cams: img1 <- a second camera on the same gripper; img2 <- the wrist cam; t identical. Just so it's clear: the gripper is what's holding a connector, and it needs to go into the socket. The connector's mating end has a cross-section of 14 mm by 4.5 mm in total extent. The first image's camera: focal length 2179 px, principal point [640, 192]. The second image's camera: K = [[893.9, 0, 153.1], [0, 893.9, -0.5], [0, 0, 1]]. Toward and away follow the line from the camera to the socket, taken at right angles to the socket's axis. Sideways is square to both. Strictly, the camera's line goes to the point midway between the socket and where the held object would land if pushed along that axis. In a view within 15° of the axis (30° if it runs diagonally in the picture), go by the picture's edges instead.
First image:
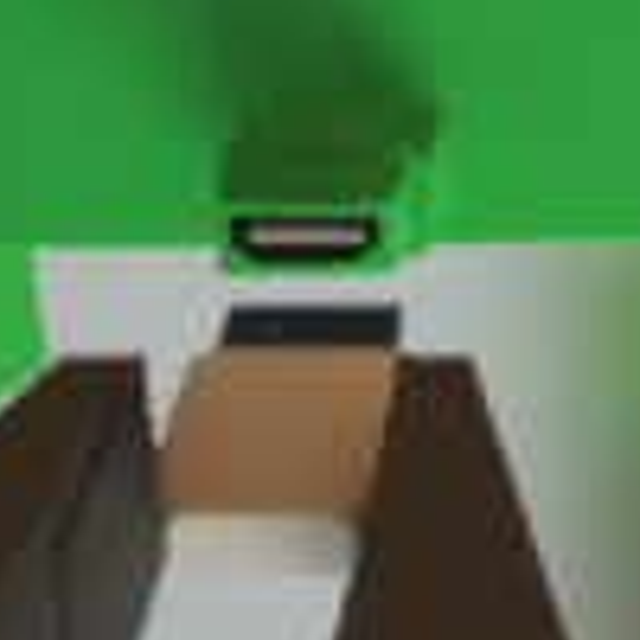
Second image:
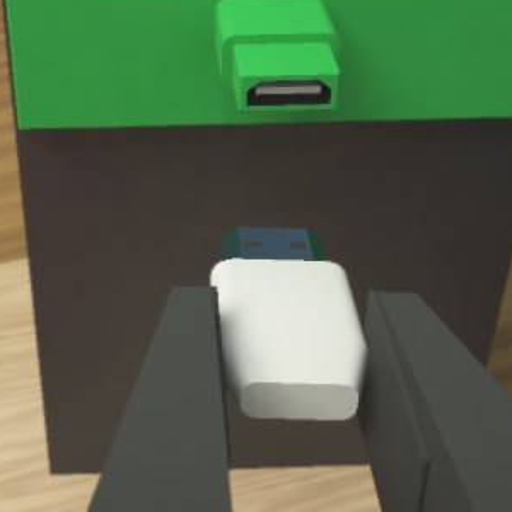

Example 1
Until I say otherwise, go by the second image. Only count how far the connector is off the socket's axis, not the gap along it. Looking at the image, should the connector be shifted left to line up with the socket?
No
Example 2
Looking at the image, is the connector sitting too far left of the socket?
Yes
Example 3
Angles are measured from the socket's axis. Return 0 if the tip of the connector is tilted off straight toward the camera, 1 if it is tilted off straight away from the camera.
1
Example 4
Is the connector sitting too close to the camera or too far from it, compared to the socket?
Too far
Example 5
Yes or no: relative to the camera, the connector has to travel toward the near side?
Yes
